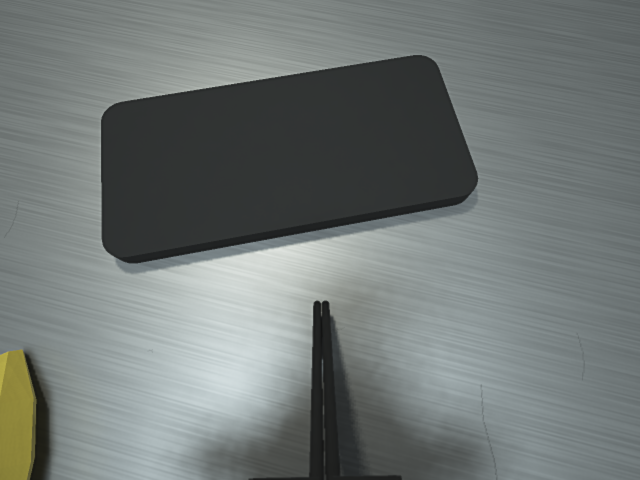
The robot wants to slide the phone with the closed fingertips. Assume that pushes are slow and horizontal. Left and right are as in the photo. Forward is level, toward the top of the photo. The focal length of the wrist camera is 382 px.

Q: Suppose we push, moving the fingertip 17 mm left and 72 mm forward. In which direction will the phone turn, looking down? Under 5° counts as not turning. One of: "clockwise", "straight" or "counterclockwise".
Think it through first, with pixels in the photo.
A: The push goes from (321, 318) to (284, 159).
In the photo, it goes mostly up.
The center of mass is at (284, 152).
The push's line passes through the center of mass.
Pushing up, through the center of mass, slides it with almost no turn.
Answer: straight
